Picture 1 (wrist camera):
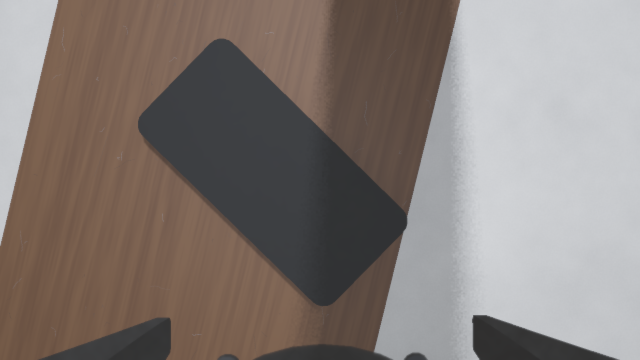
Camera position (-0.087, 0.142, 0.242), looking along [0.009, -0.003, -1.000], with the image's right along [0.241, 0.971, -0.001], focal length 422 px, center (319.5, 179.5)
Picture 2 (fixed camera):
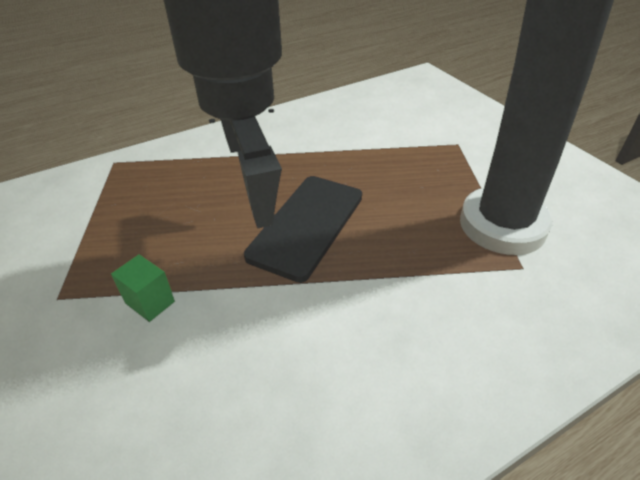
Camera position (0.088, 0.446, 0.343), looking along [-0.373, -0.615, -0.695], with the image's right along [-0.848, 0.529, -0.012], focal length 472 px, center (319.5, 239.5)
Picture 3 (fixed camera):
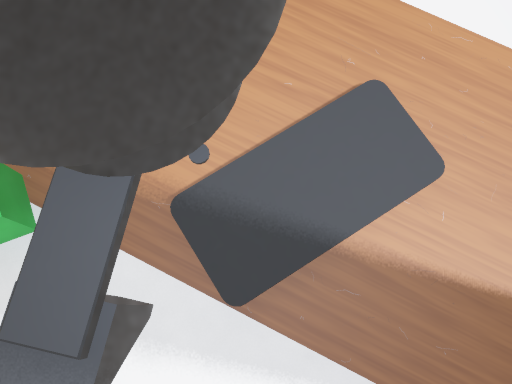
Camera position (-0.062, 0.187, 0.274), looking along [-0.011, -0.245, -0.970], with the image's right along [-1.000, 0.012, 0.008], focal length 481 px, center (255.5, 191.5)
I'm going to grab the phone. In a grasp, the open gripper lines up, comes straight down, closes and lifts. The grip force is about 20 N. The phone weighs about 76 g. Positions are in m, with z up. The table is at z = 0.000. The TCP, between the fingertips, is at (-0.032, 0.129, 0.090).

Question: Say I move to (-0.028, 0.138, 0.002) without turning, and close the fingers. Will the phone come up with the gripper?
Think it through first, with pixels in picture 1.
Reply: Open fingertips: (243, 279) and (434, 278)
Their height above the table: 0.002 m
Way in: clear.
The fingers overlap it by 0.007 m from their tips.
They meet a corner or a slope.
That's too steep for friction to hold.
Answer: No.

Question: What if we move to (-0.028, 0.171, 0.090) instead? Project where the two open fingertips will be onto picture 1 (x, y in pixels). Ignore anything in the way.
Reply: (286, 317) and (587, 314)

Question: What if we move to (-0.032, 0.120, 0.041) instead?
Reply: (189, 300) and (417, 298)
